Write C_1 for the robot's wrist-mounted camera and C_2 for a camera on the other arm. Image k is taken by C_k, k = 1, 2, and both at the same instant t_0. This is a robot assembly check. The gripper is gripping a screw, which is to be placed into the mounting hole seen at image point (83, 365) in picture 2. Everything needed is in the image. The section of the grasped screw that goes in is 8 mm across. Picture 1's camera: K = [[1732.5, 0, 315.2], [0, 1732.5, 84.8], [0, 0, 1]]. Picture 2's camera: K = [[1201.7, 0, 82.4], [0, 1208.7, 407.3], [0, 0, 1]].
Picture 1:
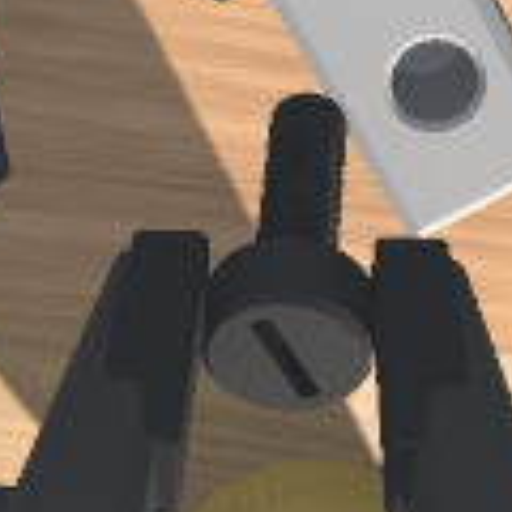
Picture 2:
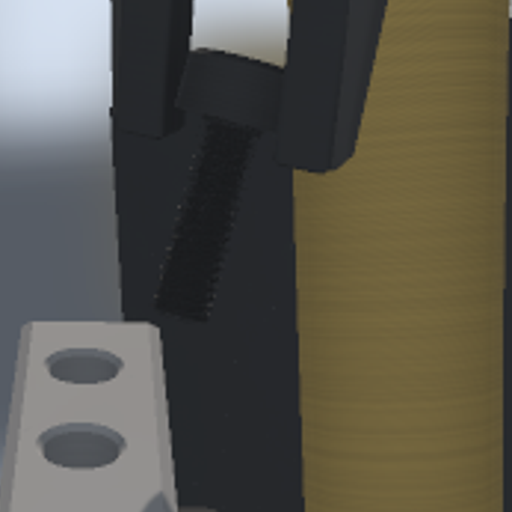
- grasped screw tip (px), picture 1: (309, 120)
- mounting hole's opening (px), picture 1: (435, 83)
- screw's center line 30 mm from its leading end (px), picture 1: (287, 341)
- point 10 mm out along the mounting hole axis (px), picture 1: (444, 115)
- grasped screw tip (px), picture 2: (178, 316)
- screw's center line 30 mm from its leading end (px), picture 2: (246, 80)
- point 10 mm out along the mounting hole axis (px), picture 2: (84, 297)
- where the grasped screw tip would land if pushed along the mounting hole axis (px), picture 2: (174, 389)
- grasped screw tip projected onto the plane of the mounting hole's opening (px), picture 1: (307, 86)
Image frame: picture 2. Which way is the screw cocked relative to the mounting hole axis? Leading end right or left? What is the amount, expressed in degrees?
left, 13 degrees
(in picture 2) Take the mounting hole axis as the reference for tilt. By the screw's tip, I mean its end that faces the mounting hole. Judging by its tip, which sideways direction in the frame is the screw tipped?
Left
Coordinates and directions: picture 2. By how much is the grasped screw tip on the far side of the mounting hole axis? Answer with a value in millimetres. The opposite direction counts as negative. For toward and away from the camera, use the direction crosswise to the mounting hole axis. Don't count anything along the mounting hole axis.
-6.0
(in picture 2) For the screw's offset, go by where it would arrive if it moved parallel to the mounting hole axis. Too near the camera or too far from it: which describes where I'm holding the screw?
Too near the camera.
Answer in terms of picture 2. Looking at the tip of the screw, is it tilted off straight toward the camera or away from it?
Toward
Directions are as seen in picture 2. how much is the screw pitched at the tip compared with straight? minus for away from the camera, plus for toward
+16°
